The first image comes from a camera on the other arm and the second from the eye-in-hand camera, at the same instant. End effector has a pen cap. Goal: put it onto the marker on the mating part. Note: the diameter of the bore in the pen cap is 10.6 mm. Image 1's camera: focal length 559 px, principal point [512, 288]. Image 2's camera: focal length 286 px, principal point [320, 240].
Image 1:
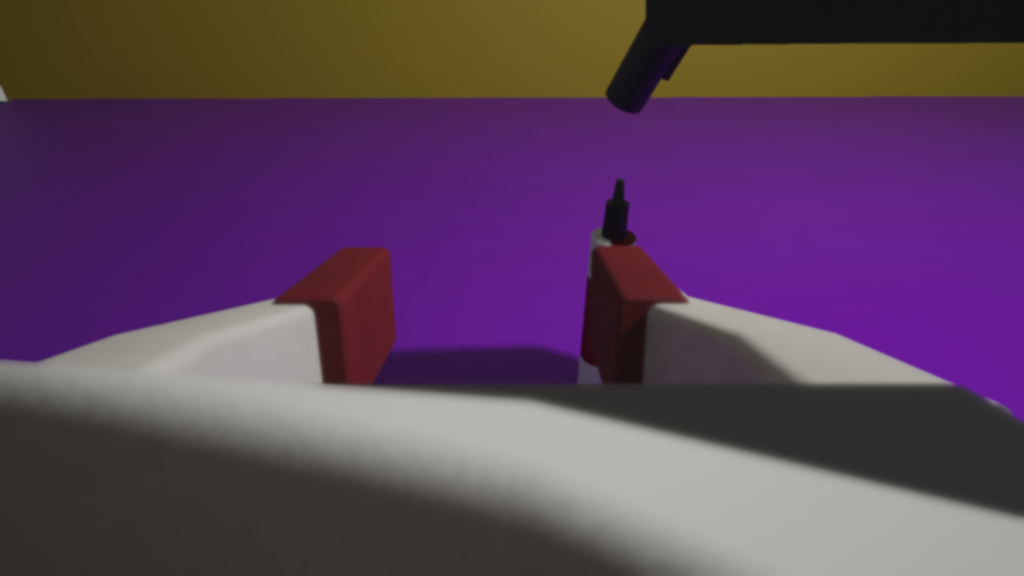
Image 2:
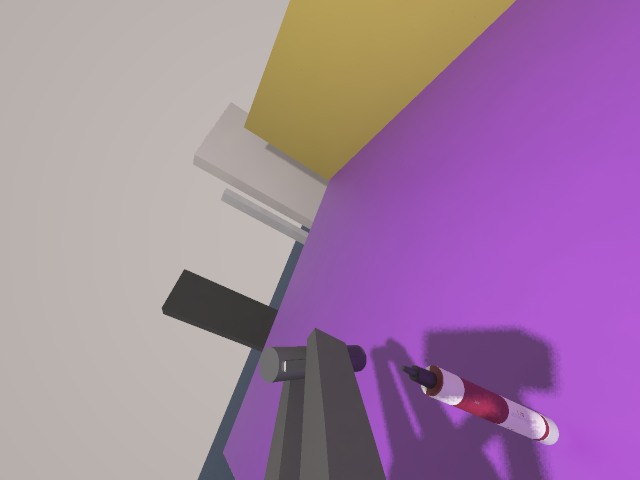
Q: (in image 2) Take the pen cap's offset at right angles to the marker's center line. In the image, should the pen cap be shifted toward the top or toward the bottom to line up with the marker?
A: Toward the top
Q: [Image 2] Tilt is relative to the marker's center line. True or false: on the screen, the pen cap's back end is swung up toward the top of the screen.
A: False
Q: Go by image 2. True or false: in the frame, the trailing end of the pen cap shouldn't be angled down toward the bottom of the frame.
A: True
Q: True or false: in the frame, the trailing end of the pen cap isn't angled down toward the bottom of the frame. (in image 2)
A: False
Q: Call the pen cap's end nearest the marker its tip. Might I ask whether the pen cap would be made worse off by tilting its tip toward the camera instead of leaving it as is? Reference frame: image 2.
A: No
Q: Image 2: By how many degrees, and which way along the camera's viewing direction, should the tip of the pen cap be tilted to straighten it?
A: 23° toward the camera
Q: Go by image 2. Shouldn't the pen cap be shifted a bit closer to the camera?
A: Yes
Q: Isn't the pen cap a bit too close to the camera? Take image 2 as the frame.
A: No
